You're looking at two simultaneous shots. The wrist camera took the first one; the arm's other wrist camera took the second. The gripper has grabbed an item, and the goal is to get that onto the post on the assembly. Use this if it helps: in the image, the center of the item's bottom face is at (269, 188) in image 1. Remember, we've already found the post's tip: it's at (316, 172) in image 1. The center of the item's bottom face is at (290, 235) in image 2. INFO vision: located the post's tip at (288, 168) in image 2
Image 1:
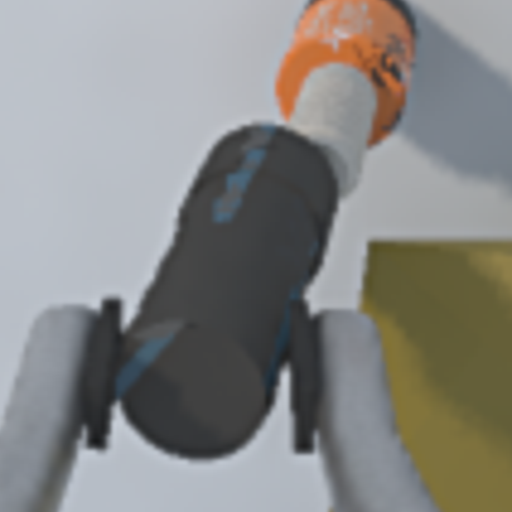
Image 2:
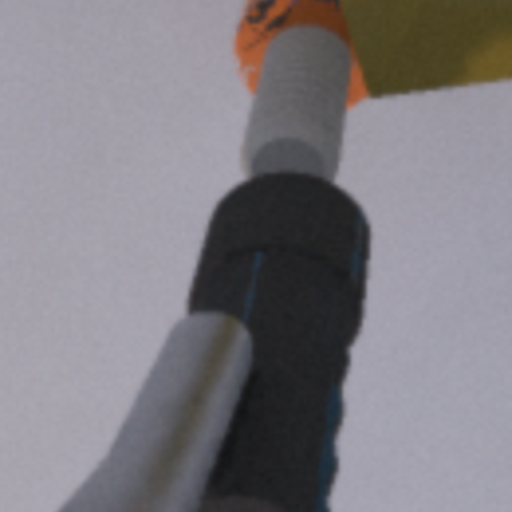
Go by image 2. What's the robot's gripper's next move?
Shift the item 1 mm left and 5 mm to the near side. Then guide it straight on.
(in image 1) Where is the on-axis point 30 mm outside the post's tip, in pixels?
(276, 307)
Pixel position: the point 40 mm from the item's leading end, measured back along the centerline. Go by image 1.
(190, 389)
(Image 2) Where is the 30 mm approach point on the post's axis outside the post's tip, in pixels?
(251, 364)
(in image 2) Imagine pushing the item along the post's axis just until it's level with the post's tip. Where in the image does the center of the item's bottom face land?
(295, 205)
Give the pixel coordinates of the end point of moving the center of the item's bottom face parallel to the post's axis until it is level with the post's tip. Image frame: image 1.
(276, 168)
